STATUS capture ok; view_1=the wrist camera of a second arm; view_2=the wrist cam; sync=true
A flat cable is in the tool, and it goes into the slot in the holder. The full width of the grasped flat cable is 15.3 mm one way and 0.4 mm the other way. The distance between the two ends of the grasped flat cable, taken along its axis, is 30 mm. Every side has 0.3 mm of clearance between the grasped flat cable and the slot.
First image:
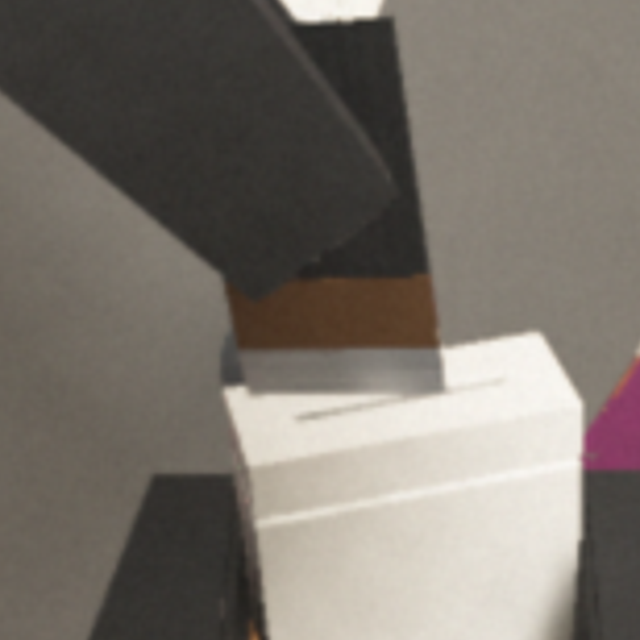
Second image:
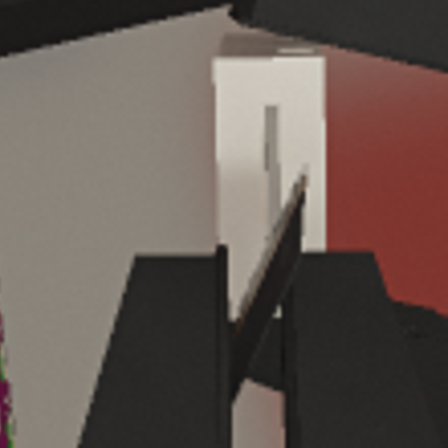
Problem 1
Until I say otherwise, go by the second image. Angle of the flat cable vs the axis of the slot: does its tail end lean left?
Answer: yes

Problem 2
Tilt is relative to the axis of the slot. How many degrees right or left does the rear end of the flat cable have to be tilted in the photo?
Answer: 2° right.

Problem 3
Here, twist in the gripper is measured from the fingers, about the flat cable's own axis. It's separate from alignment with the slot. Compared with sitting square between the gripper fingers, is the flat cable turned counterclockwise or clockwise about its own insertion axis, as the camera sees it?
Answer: Clockwise

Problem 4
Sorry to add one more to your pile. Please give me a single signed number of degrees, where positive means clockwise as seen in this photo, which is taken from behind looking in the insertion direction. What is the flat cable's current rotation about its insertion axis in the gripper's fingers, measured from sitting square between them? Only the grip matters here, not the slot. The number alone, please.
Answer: 25

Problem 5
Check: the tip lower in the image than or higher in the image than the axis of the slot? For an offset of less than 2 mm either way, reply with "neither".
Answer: lower

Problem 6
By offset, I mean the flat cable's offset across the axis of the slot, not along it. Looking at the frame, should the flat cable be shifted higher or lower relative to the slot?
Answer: Higher

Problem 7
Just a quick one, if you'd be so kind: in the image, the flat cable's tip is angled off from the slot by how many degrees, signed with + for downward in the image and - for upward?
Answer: -5°

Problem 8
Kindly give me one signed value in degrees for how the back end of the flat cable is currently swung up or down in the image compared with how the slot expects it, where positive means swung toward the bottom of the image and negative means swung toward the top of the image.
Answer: +5°

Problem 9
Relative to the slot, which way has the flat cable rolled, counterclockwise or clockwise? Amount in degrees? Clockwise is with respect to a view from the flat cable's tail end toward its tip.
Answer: 25° clockwise

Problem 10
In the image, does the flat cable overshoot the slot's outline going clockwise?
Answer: Yes.
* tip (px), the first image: (346, 393)
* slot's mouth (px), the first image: (400, 396)
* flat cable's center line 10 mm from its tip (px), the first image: (325, 278)
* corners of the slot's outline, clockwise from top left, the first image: (295, 411), (500, 374), (504, 382), (298, 419)
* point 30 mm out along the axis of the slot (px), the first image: (381, 26)
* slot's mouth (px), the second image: (271, 190)
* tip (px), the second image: (273, 235)
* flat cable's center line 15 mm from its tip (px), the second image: (267, 284)
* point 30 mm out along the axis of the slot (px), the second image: (268, 258)
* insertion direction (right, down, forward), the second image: [0.00, -0.22, 0.97]
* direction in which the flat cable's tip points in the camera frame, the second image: [0.03, -0.31, 0.95]
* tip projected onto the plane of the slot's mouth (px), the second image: (273, 232)
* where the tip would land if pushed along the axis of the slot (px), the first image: (347, 407)

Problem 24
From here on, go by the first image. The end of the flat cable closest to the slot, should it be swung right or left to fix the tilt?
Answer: It should be swung left.

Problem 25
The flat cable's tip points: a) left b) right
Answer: b

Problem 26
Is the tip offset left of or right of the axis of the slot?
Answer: left

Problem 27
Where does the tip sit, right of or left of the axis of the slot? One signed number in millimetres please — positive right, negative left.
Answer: -4.0
